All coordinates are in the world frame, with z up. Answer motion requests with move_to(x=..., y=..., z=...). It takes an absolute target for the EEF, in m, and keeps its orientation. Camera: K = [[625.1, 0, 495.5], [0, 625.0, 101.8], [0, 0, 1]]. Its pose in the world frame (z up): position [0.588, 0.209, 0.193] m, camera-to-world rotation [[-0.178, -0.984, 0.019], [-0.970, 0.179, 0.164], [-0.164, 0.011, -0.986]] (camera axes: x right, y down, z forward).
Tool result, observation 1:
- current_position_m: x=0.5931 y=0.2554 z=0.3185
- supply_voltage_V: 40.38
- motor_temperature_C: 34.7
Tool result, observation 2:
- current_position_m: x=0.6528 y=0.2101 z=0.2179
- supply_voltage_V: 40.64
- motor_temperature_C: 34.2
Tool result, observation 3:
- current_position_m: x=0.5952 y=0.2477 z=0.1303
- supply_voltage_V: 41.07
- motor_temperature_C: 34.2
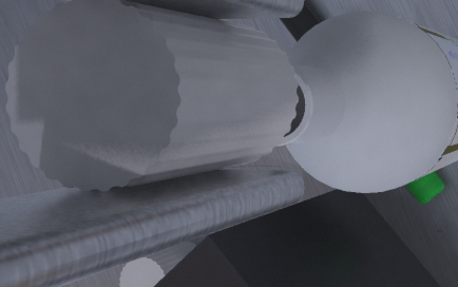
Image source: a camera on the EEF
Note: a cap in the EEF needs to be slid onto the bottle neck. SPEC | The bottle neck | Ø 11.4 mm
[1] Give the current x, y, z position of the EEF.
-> x=0.5952 y=0.2477 z=0.1303
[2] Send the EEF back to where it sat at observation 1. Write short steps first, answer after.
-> Now at x=0.5952 y=0.2477 z=0.1303
Move by x=-0.0021 y=0.0077 z=0.1882
x: 0.5952 - 0.0021 = 0.5931
y: 0.2477 + 0.0077 = 0.2554
z: 0.1303 + 0.1882 = 0.3185
Final answer: move_to(x=0.5931, y=0.2554, z=0.3185)
